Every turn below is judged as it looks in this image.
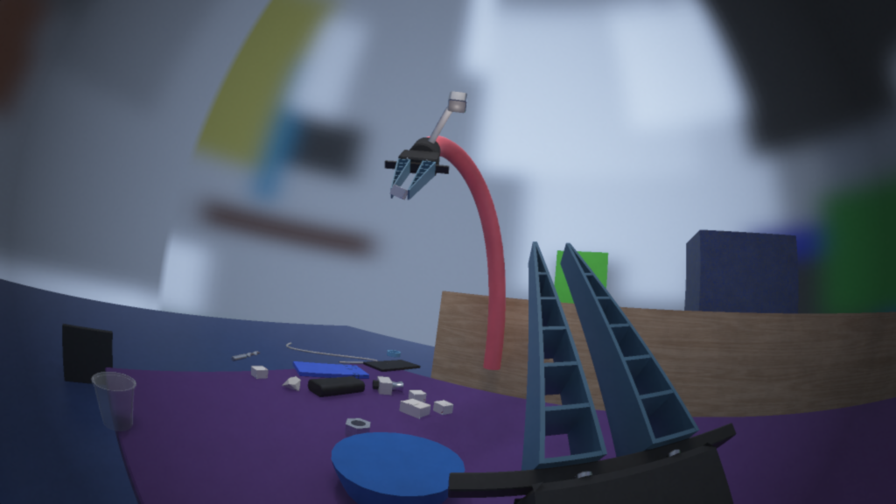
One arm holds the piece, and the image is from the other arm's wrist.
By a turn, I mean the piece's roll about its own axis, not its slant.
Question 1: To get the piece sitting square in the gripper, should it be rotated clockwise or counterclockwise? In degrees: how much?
18.1 degrees counterclockwise
